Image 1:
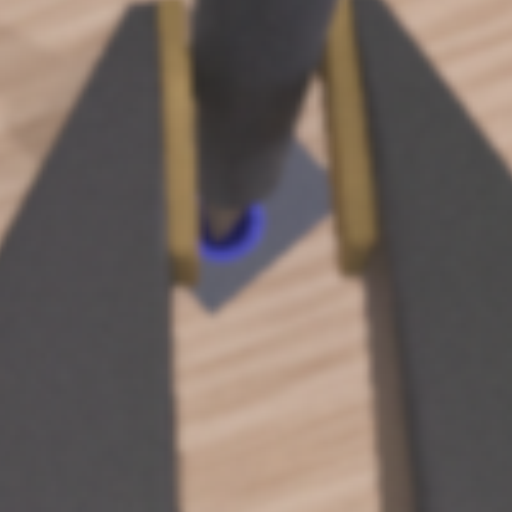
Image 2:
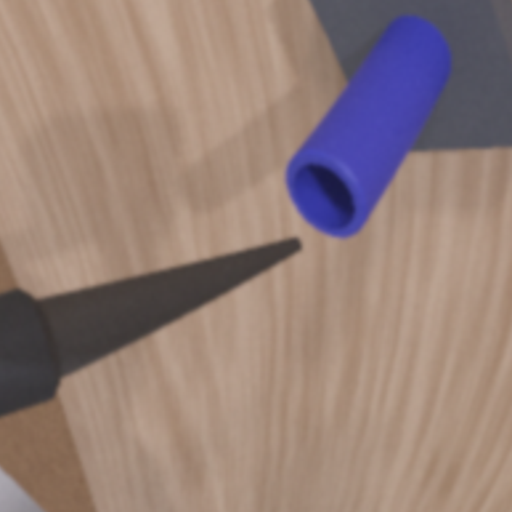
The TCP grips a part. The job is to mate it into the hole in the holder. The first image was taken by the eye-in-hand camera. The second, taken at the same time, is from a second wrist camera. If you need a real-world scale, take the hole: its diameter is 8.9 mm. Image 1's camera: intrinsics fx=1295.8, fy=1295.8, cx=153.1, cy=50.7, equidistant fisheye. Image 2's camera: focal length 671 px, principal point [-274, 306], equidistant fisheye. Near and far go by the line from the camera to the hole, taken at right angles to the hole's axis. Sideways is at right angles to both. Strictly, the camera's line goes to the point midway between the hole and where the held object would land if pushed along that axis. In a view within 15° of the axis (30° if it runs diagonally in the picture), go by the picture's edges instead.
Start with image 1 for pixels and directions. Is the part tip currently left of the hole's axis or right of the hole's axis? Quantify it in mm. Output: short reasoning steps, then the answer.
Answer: Tip at [218, 234], hole at [221, 220]
Gap along the axis ≈ 8.0 mm
Pushed straight in, it lands at [217, 225]
Its miss has a component of 3.4 px left
Scale that way ≈ 6.98 px/mm
Offset = 3.4 / 6.98 = 0.5 mm
=> 0.5 mm left
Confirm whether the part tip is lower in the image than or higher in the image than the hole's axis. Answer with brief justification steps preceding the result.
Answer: Tip at [218, 234], hole at [221, 220]
Gap along the axis ≈ 8.0 mm
Pushed straight in, it lands at [217, 225]
Its miss has a component of 5.4 px down in the image
Scale that way ≈ 6.9 px/mm
Offset = 5.4 / 6.9 = 0.8 mm
=> Lower
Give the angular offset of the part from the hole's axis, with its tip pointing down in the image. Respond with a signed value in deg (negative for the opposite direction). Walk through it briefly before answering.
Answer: Tip at [218, 234]
50 mm back along its center line: [242, 112]
If it were straight, that would be at [219, 308]
The difference has a component of 191.5 px up in the image
At about 9.94 px/mm, that's 191.5 / 9.94 = 19.3 mm
Its tail end leans asin(19.3 / 50) = 23° that way, so its tip points down in the image
=> 23
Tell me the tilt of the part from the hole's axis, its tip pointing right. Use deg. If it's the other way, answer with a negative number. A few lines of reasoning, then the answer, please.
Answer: Tip at [218, 234]
50 mm back along its center line: [242, 112]
If it were straight, that would be at [219, 308]
The difference has a component of 22.5 px right
At about 10.04 px/mm, that's 22.5 / 10.04 = 2.2 mm
Its tail end leans asin(2.2 / 50) = 3° that way, so its tip points left
=> -3
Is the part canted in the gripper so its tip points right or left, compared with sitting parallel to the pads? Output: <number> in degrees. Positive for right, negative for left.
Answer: -2
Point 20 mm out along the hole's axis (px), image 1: [222, 242]
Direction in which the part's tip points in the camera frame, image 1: [0.00, 0.38, 0.93]
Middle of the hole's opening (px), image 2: [323, 197]
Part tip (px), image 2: [297, 243]
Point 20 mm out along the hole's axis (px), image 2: [238, 305]
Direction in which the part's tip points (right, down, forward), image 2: [0.92, -0.31, -0.23]
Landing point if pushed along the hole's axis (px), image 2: [327, 203]
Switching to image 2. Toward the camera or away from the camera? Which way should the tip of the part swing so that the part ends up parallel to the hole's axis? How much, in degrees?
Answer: 2° away
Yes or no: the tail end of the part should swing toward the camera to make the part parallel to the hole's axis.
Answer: Yes
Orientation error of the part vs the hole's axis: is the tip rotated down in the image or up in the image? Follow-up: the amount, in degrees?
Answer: 23° down
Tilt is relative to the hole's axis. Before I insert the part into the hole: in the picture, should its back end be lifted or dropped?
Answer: Dropped
